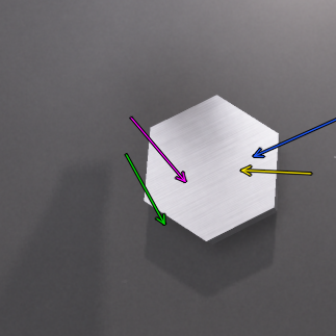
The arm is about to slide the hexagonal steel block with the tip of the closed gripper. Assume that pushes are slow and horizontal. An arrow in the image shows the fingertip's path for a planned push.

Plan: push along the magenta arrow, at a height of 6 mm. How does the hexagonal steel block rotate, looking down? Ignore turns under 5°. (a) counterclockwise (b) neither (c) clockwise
a
